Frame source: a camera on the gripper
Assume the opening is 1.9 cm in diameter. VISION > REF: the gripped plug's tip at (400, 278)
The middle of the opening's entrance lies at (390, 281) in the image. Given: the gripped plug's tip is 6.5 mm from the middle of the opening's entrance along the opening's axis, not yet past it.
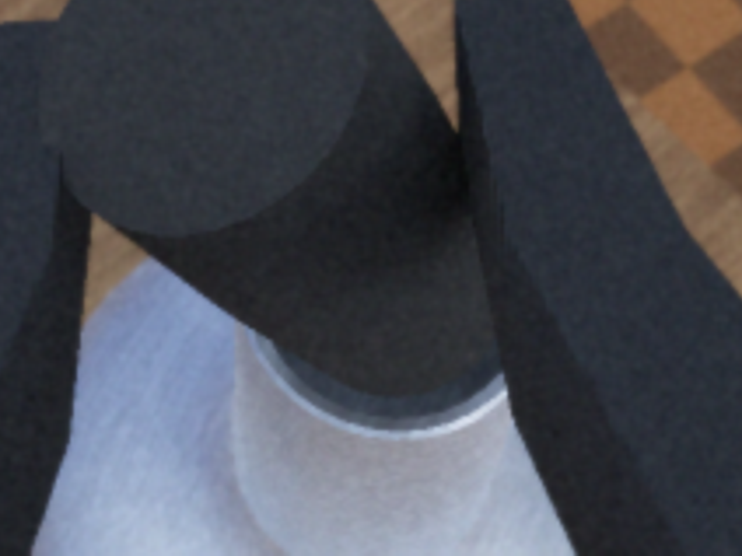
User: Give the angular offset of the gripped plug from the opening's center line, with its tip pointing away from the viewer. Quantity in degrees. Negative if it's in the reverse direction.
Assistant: 6
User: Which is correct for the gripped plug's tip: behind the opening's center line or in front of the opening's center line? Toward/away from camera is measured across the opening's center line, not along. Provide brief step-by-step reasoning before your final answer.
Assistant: Tip at (400, 278), opening at (390, 281)
Gap along the axis ≈ 6.5 mm
Pushed straight in, it lands at (394, 315)
Its miss has a component of 31.7 px toward the viewer
Scale that way ≈ 13.79 px/mm
Offset = 31.7 / 13.79 = 2.3 mm
So: In front
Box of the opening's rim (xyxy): [255, 156, 527, 417]
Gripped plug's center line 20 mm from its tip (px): (292, 161)
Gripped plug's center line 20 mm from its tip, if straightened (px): (425, 146)
